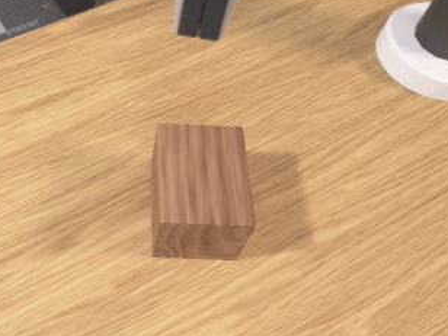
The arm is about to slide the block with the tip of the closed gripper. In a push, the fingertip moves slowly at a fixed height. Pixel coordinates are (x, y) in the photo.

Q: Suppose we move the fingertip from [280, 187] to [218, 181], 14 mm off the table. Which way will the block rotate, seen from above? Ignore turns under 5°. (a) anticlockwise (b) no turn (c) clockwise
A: a

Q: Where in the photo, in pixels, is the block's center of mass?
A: [197, 192]

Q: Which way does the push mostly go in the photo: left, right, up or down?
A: left
